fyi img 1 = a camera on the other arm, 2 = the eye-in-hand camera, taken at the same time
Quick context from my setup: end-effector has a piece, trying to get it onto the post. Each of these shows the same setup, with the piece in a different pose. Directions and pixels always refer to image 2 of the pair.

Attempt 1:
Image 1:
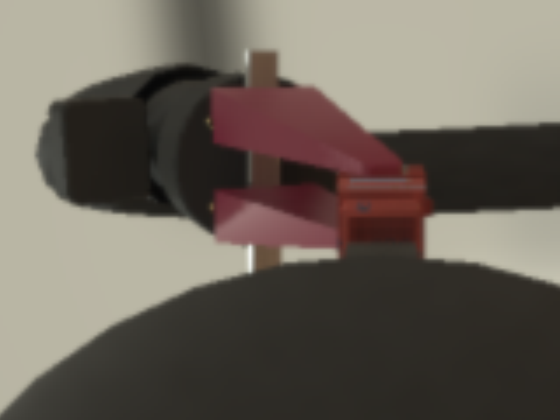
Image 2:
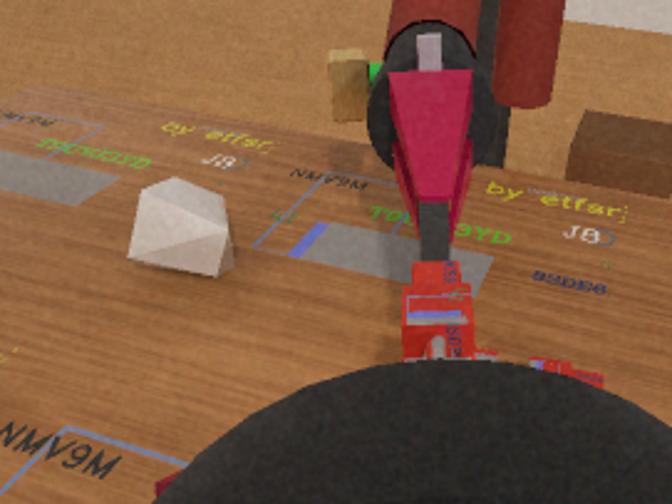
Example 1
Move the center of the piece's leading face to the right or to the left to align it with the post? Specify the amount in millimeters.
0.0 mm
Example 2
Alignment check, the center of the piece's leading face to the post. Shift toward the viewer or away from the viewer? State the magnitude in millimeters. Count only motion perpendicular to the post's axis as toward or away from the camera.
0.0 mm
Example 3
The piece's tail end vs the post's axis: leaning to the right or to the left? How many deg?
0°
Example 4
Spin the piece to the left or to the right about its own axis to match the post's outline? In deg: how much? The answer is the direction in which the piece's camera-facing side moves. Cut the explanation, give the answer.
0°
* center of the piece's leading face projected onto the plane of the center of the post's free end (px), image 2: [435, 248]
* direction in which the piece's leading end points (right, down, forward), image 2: [-0.01, -0.55, 0.83]

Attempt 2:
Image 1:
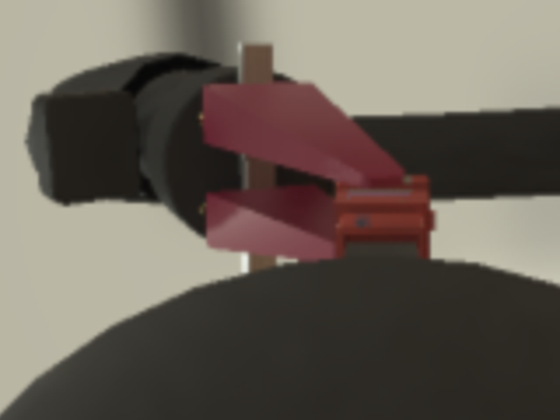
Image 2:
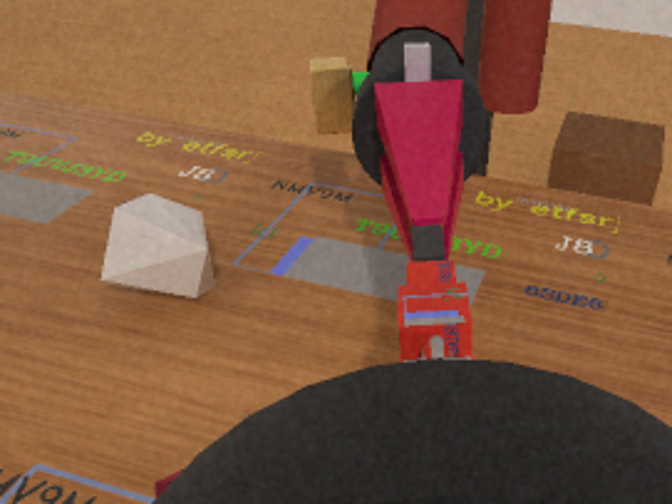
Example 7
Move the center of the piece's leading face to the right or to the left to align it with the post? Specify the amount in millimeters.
left, 0.1 mm
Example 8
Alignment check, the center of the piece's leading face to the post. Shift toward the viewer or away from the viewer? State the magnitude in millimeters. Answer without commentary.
0.0 mm
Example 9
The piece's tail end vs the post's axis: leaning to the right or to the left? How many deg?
0°
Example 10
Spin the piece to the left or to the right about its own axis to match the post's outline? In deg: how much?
0°
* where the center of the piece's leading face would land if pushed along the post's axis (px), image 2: [430, 275]
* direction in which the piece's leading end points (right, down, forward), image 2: [-0.04, -0.56, 0.83]

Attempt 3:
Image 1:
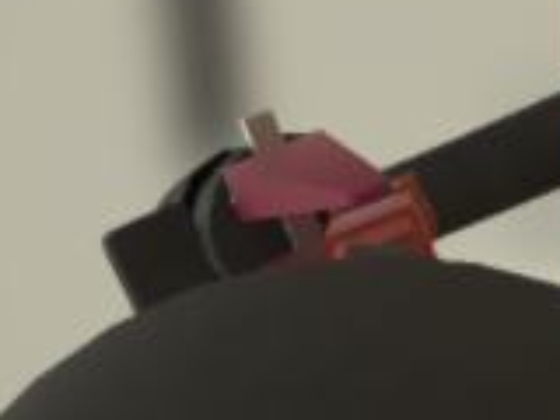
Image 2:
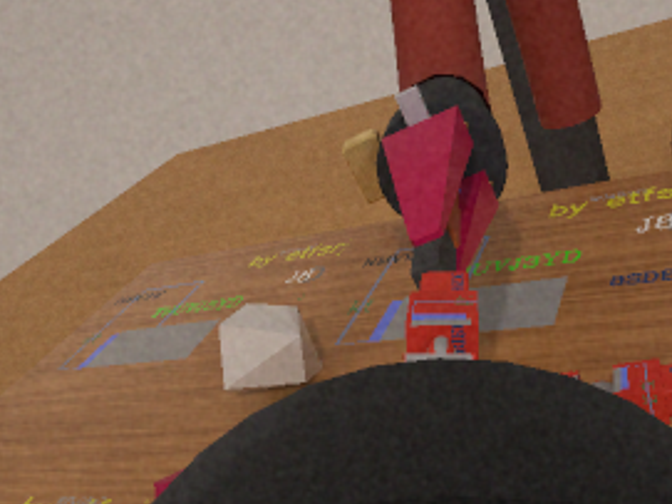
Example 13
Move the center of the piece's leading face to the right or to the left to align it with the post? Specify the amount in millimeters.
left, 4.5 mm
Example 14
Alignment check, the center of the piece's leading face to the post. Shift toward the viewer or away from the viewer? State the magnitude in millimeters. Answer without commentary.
away, 1.5 mm
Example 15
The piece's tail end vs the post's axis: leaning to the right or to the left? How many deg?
0°
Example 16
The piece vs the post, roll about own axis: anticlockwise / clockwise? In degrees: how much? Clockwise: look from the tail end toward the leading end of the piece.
clockwise, 22°
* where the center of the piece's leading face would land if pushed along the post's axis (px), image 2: [446, 282]
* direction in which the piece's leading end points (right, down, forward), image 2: [0.04, -0.48, 0.88]

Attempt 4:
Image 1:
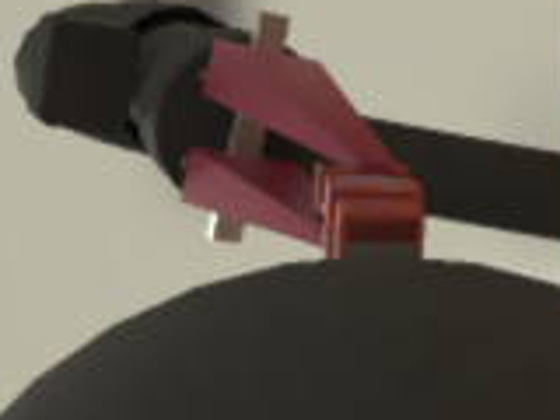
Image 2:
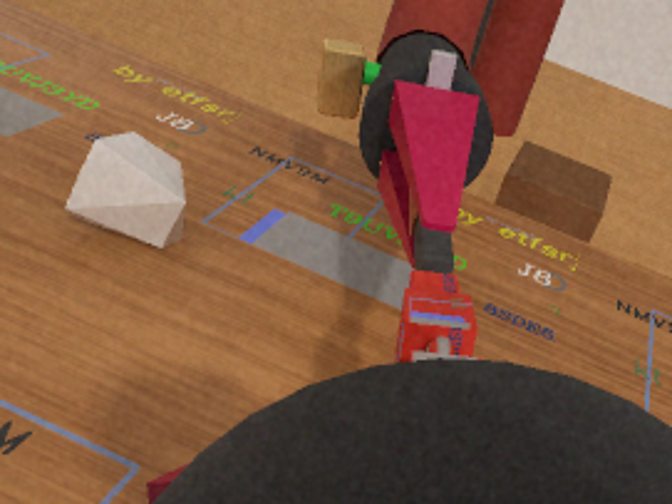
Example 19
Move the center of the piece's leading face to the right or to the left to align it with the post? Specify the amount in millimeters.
right, 1.9 mm
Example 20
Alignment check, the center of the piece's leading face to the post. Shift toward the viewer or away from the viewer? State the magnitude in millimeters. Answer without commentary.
away, 0.6 mm
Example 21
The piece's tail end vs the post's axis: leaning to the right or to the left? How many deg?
right, 1°
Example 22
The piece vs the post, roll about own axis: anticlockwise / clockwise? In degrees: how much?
anticlockwise, 3°
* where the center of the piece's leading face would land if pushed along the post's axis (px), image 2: [429, 278]
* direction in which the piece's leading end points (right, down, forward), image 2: [-0.04, -0.48, 0.88]

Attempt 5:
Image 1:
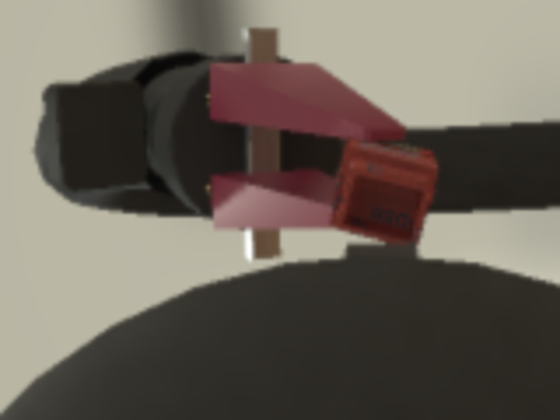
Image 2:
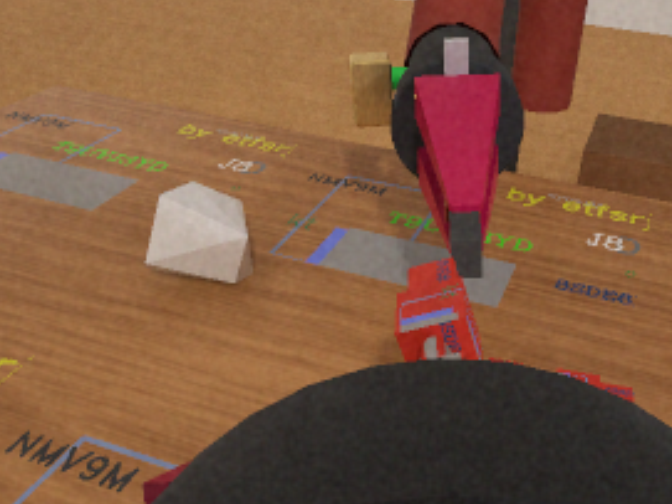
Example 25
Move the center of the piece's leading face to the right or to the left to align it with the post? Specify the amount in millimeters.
right, 10.1 mm
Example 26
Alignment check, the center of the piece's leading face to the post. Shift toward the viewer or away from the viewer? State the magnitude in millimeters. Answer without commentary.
toward, 0.2 mm
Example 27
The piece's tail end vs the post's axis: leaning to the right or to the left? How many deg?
right, 1°
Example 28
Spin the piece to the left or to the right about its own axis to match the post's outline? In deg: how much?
right, 14°
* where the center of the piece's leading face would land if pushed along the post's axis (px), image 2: [438, 261]
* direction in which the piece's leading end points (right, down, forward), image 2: [-0.01, -0.55, 0.83]

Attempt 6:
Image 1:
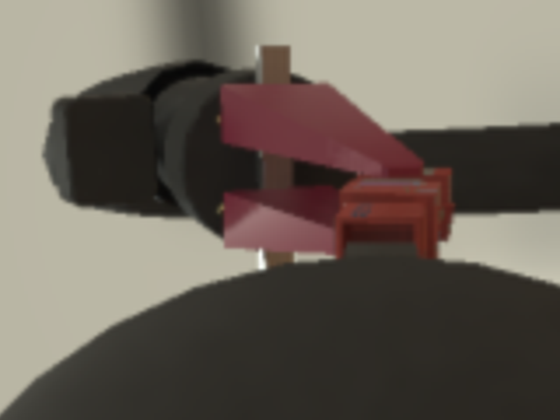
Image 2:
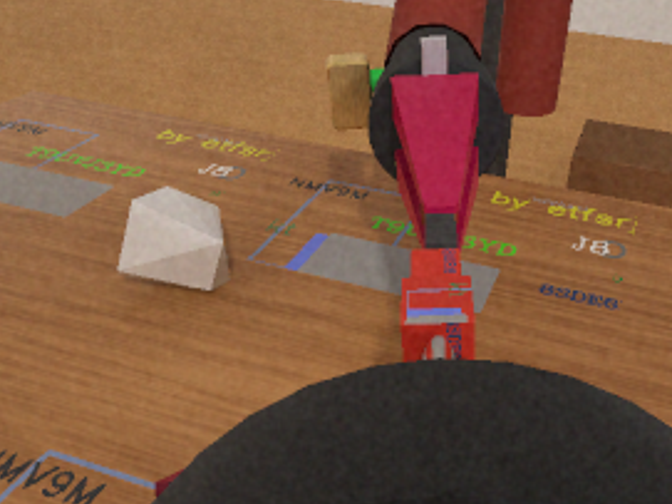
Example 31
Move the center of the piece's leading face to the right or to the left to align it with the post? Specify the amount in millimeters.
right, 2.1 mm
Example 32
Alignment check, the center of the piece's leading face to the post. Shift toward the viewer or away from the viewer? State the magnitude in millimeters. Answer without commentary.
away, 0.8 mm
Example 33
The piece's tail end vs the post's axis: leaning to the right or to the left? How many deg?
0°
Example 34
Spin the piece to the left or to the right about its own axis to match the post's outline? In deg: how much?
0°
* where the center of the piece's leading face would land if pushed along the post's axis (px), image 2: [435, 261]
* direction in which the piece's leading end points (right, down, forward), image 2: [-0.02, -0.64, 0.77]
